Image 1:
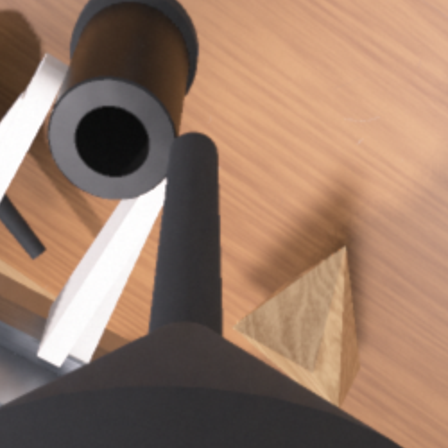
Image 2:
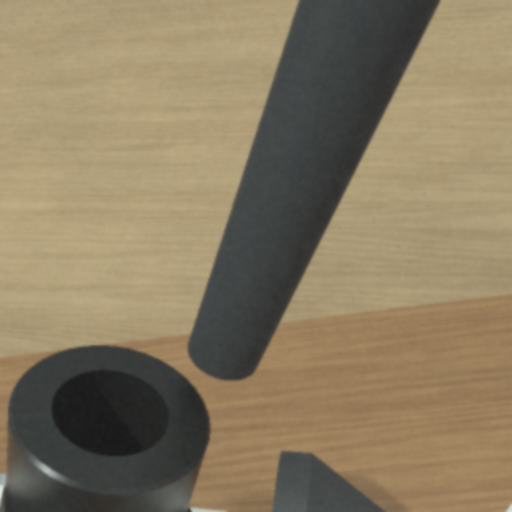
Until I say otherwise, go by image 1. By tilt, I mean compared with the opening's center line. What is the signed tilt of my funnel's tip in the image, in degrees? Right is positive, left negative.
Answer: -3°

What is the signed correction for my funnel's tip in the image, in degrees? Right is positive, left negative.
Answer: 3°

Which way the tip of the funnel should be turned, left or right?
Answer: It should be turned to the right.

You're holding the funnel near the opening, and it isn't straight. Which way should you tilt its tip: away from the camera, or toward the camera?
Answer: away

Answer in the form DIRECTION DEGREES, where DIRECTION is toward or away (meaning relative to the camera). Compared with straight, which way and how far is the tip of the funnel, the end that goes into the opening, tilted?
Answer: toward 4

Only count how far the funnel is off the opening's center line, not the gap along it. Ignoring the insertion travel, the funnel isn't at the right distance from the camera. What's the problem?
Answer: It's too close to the camera.

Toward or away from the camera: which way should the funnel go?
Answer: Away from the camera

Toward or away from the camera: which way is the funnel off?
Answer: Toward the camera

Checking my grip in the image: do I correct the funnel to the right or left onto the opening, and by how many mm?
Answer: Left, 12.7 mm
